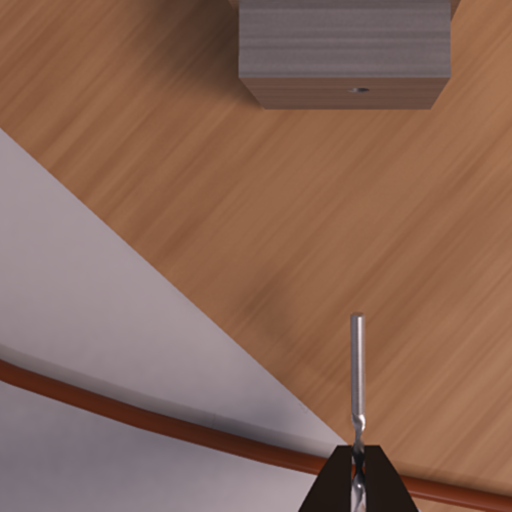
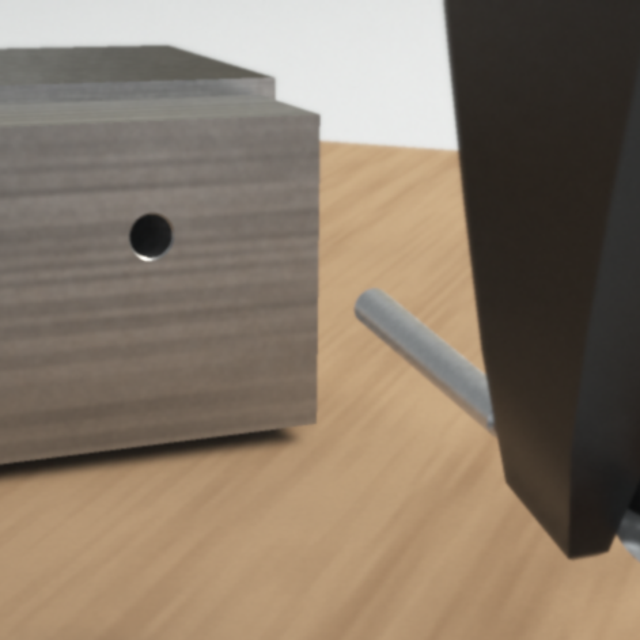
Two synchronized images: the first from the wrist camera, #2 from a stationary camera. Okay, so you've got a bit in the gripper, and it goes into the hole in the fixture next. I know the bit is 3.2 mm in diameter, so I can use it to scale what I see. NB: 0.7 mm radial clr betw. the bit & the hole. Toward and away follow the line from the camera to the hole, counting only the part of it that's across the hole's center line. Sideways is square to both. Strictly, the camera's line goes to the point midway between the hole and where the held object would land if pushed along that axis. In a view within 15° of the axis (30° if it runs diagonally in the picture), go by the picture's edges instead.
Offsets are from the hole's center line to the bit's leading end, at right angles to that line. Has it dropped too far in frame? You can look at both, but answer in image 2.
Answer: No
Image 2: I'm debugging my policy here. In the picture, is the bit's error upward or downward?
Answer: Upward
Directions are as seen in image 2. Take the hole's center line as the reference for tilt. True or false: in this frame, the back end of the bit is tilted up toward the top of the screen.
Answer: False
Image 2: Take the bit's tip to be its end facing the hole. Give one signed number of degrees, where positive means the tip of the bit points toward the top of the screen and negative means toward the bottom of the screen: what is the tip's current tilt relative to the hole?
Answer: 9
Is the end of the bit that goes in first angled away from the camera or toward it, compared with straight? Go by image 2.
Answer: toward
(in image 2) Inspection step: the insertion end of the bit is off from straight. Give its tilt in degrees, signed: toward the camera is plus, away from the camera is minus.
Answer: 5°
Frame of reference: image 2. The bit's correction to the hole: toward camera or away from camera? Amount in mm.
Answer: Away from camera, 2.0 mm.
